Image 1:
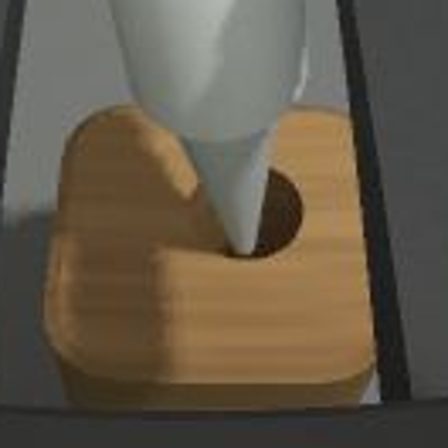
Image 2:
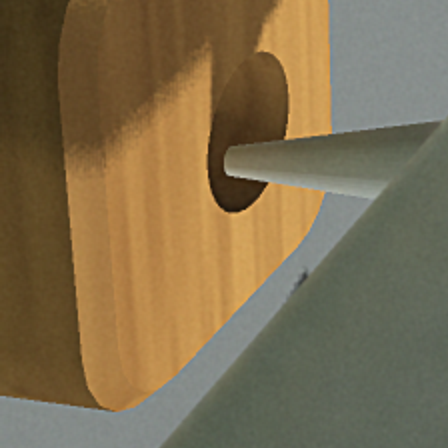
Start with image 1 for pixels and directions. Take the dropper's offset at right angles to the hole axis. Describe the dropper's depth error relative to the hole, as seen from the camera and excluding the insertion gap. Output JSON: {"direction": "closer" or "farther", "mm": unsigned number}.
{"direction": "closer", "mm": 5.4}
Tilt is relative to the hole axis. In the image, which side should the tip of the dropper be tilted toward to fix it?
Left
